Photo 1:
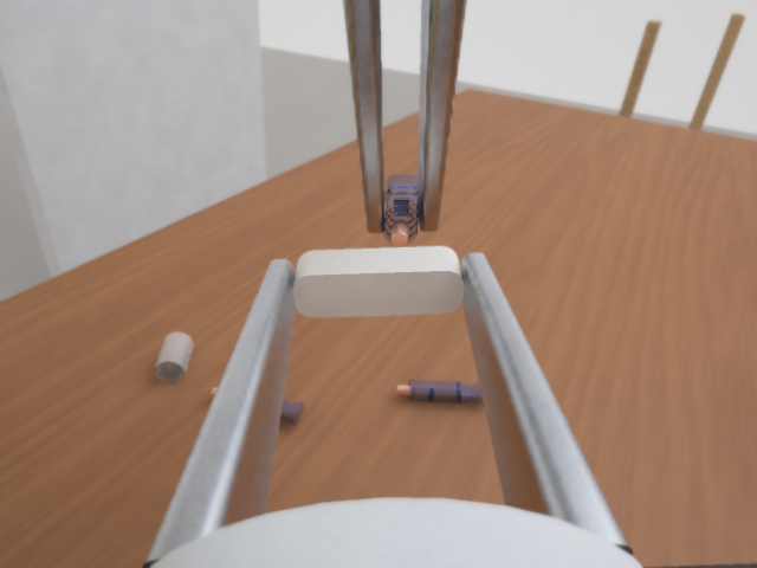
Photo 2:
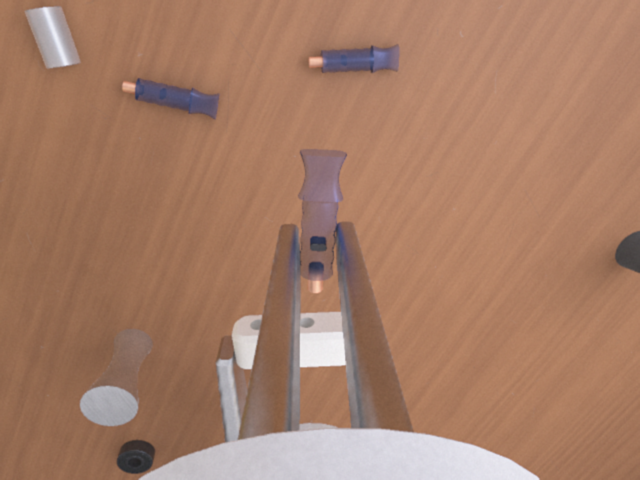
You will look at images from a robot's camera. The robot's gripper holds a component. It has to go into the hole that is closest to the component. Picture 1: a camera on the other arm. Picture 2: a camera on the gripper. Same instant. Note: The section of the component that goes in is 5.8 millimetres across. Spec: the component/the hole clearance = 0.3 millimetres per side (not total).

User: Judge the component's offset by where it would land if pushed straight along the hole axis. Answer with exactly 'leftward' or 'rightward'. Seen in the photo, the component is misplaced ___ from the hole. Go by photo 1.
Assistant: rightward
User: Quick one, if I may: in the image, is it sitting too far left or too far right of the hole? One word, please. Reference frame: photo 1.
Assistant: right
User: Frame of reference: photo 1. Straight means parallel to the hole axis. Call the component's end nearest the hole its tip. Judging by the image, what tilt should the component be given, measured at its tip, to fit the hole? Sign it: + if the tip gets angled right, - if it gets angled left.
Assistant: 5.1°
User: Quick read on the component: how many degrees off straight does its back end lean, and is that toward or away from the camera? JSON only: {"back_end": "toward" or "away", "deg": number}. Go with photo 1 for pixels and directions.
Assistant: {"back_end": "away", "deg": 3.7}
